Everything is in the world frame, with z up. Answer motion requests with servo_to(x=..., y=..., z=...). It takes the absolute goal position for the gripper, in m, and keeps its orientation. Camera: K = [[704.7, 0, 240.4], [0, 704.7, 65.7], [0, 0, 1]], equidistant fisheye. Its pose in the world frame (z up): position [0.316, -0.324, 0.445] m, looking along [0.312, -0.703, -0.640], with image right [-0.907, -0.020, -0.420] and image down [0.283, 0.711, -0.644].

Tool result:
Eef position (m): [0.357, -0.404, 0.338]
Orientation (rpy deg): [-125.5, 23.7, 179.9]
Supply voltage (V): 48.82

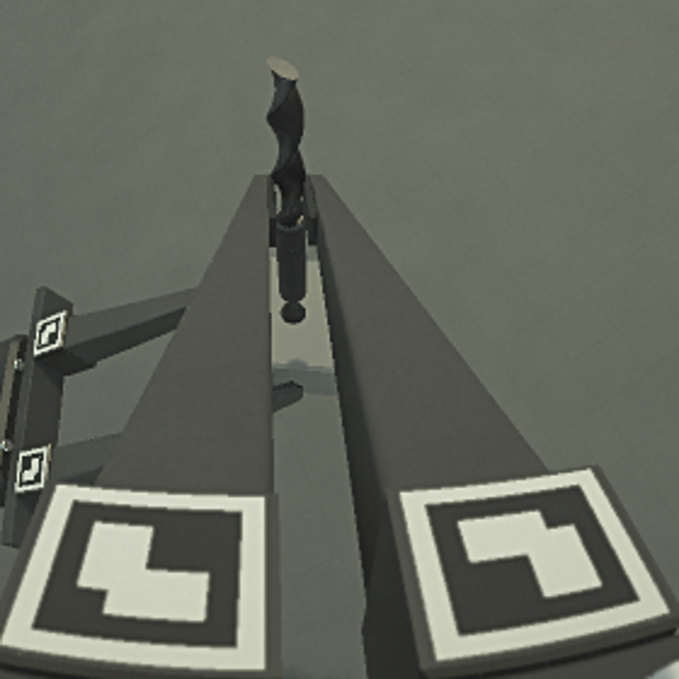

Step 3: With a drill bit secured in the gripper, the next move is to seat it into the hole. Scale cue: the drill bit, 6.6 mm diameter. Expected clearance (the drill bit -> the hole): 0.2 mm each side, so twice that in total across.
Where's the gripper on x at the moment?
0.357 m

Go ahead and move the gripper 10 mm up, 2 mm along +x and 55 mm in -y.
servo_to(x=0.359, y=-0.459, z=0.348)
